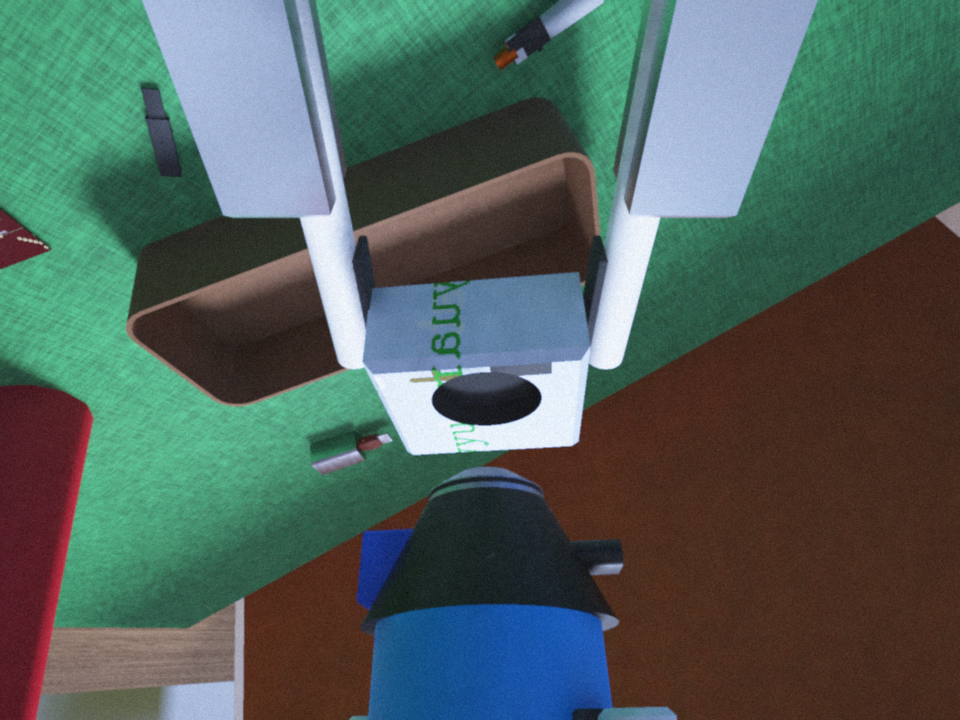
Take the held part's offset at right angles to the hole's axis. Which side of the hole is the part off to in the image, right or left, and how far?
Left, 0.7 mm
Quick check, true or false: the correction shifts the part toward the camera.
False
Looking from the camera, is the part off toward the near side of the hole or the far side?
Near side
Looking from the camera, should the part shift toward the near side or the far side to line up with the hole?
Far side
